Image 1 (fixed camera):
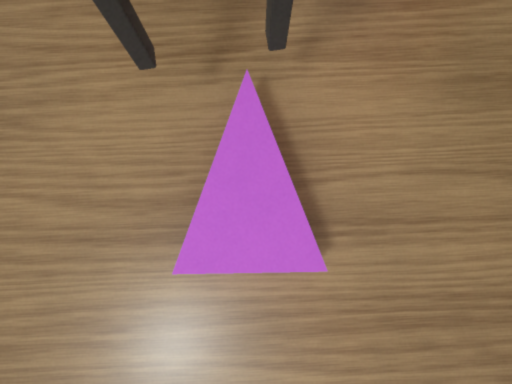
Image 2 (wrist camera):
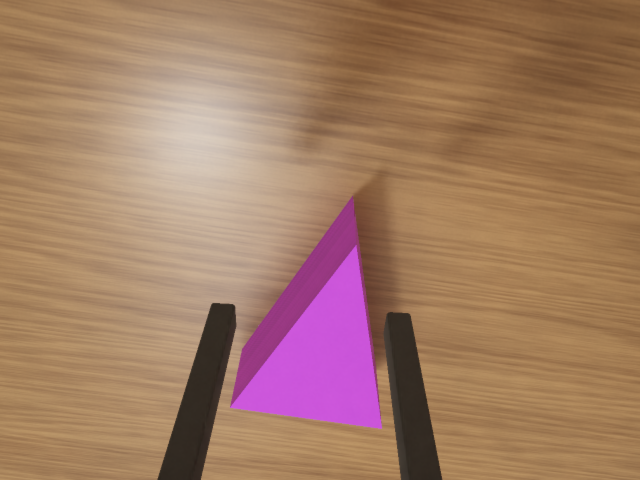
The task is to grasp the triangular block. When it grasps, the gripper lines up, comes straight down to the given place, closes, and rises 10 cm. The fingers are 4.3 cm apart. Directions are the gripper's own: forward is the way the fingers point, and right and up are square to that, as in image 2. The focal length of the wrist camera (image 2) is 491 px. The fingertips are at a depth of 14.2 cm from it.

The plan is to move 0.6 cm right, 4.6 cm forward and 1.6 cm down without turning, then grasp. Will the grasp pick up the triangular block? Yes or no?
Yes
